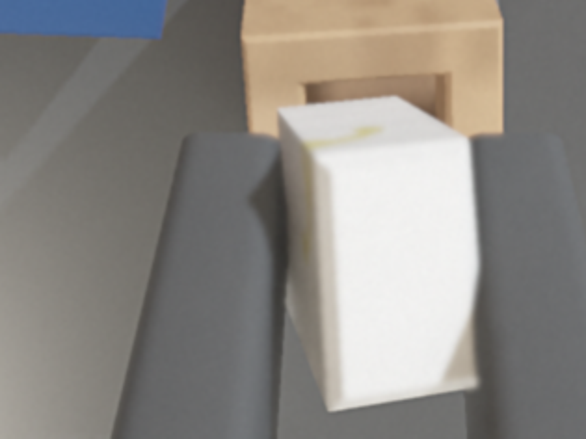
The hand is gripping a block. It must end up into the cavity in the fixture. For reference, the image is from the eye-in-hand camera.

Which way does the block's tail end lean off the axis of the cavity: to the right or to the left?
Right
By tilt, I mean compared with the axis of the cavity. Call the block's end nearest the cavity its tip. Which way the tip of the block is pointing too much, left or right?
It points too much to the left.
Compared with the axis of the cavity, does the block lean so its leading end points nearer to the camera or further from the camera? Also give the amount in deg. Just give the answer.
Further, 25°
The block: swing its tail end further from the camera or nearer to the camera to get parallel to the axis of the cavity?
Further
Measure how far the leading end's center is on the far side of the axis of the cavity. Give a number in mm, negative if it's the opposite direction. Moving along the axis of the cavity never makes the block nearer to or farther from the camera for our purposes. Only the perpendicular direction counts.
-1
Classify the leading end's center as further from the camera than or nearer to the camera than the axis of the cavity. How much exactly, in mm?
Nearer, 1 mm
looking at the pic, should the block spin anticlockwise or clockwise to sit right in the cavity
anticlockwise
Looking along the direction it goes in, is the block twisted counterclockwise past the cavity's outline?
No.
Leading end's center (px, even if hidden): (340, 194)
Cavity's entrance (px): (378, 166)
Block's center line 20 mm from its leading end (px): (398, 267)
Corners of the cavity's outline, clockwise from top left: (303, 87), (445, 77), (448, 241), (314, 251)
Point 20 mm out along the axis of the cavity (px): (398, 359)
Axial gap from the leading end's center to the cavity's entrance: 5 mm
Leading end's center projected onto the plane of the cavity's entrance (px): (338, 158)
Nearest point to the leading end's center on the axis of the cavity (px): (382, 202)
